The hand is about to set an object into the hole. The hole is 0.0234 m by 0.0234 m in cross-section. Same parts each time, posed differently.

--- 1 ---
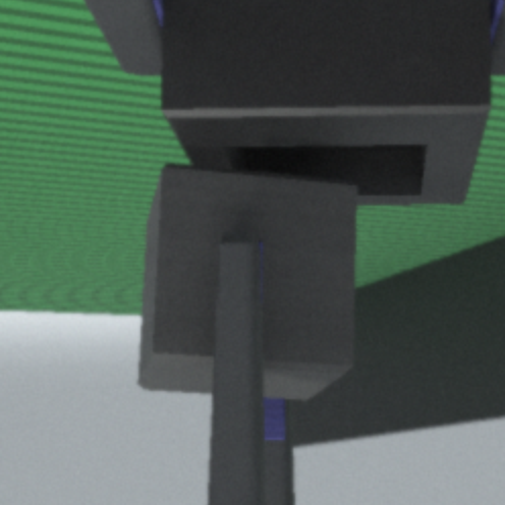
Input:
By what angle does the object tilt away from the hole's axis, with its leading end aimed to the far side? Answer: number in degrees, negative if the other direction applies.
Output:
4
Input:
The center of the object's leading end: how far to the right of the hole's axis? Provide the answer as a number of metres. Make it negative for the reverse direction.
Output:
-0.0102
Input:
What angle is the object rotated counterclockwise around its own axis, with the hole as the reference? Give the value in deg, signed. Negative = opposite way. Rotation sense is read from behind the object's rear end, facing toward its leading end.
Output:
-15
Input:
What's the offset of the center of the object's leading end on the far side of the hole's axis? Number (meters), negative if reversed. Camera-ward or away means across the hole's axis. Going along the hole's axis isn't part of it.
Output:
0.0005
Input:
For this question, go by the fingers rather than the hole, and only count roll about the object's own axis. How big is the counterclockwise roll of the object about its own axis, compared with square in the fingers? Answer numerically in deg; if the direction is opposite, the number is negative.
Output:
-16
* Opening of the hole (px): (329, 172)

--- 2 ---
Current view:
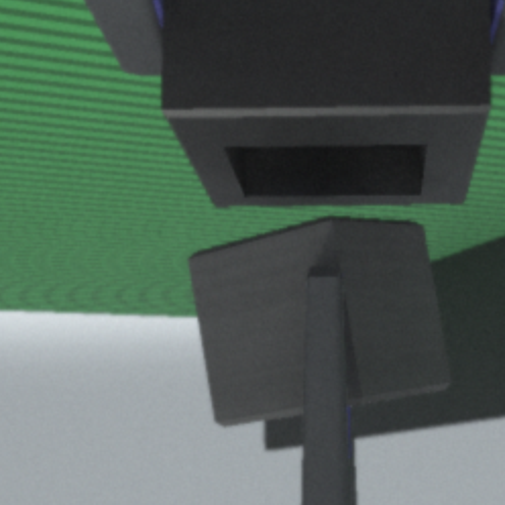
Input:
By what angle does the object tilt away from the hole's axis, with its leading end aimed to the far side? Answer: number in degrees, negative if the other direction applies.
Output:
-4
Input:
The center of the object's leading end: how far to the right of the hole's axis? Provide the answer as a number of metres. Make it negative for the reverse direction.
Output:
-0.0028
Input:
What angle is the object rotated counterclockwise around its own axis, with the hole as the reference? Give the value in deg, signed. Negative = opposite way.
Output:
32
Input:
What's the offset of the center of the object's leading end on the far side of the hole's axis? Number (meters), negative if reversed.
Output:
0.0109
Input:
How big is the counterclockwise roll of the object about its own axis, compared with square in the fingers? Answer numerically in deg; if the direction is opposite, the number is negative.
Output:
32
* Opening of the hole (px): (329, 172)

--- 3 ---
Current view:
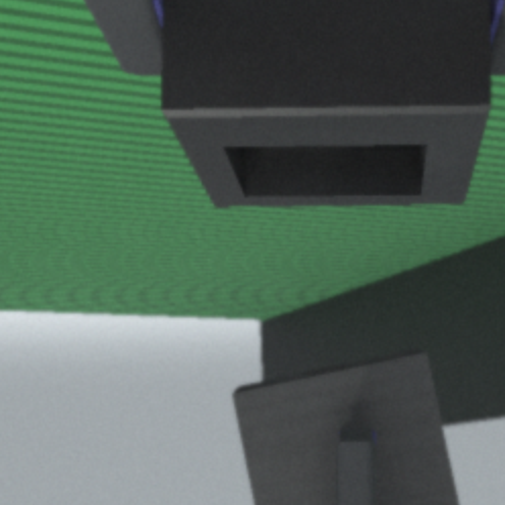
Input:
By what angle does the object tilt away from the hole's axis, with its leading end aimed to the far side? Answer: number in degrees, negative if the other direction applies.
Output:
-1
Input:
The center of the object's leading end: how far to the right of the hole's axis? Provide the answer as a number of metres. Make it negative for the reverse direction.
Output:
0.0003
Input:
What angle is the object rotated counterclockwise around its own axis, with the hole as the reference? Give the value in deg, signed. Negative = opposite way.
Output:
1
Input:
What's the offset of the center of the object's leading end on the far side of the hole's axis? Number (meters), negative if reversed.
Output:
0.0019
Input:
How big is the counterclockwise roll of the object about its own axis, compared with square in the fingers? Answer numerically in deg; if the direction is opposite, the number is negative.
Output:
0
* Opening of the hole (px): (329, 172)

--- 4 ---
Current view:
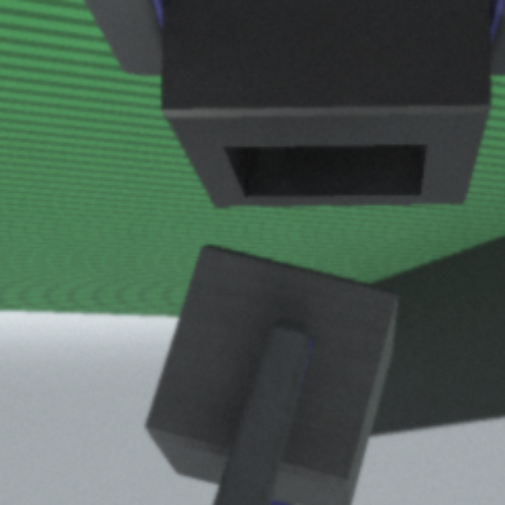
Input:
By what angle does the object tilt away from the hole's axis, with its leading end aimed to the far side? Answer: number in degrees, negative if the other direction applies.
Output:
9
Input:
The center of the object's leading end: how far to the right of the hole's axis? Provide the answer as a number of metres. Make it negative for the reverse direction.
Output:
-0.0030
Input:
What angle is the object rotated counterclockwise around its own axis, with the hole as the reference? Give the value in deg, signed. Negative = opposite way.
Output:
0
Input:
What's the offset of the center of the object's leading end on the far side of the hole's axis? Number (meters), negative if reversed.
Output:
-0.0027
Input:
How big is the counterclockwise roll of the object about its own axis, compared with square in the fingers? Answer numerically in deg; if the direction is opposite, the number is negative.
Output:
0
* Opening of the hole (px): (329, 172)

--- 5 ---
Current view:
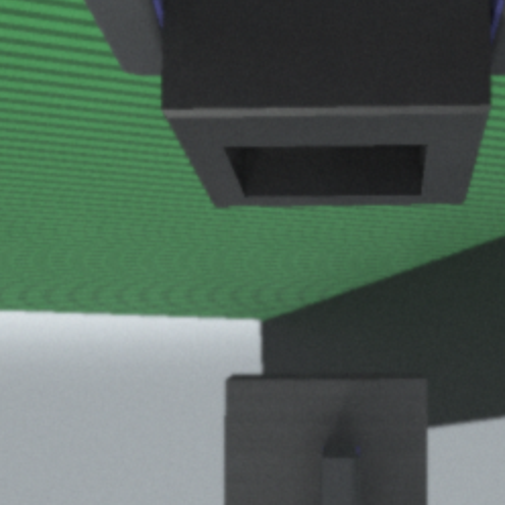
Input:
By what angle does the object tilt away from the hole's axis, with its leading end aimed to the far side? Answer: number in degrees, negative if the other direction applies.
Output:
0
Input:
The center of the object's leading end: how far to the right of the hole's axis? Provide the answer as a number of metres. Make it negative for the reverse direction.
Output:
0.0000
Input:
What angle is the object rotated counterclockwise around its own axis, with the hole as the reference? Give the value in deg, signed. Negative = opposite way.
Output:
0
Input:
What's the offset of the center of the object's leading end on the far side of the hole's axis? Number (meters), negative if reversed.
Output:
0.0000
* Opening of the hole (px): (329, 172)

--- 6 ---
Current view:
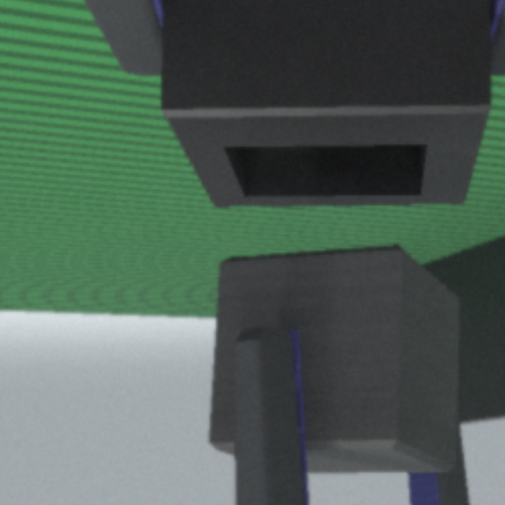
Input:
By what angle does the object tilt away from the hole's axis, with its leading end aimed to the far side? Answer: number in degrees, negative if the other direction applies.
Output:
5
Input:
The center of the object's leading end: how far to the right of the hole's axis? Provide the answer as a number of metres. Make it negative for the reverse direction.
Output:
0.0019
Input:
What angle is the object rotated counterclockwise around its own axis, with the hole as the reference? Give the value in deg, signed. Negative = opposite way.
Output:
20
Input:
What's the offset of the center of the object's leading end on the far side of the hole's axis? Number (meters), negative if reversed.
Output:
0.0001
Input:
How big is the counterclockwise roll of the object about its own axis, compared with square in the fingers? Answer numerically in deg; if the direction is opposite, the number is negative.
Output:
-16
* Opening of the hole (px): (329, 172)

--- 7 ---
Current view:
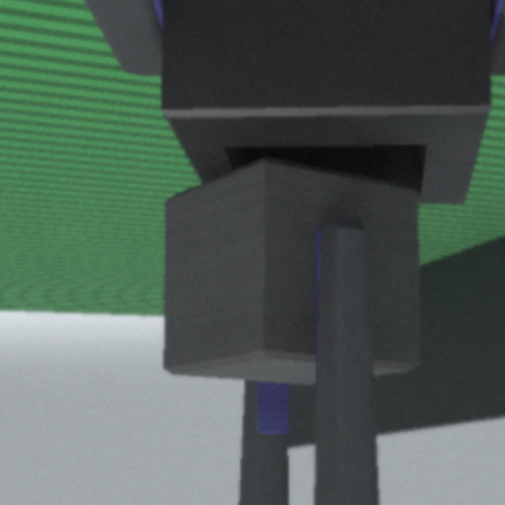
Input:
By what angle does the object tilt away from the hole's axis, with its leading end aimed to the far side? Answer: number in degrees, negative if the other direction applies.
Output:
0
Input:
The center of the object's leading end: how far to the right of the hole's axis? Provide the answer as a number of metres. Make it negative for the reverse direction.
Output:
-0.0048
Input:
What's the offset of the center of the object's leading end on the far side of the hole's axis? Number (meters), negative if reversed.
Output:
0.0020
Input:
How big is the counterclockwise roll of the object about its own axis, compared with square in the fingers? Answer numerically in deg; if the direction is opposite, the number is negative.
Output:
-19
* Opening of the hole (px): (329, 172)

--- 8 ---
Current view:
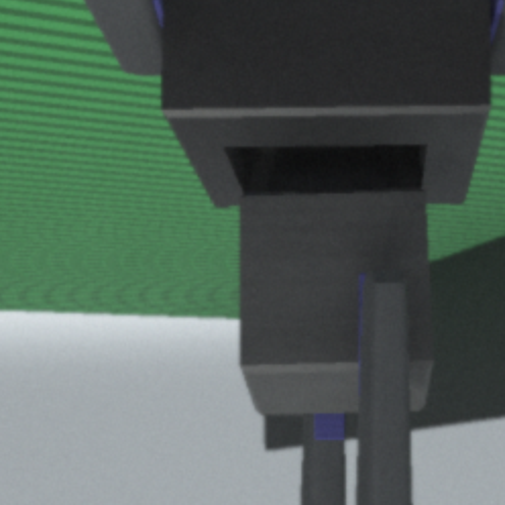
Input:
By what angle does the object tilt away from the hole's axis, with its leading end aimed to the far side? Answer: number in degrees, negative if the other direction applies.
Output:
9
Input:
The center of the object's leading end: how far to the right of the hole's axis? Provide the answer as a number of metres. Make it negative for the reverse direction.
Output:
0.0007
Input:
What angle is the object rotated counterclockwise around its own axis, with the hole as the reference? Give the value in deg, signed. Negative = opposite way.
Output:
-1
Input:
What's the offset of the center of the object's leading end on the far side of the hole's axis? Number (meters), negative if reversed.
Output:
0.0089
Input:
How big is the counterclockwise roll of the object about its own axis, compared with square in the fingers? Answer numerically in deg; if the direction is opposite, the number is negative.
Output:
13
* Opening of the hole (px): (329, 172)
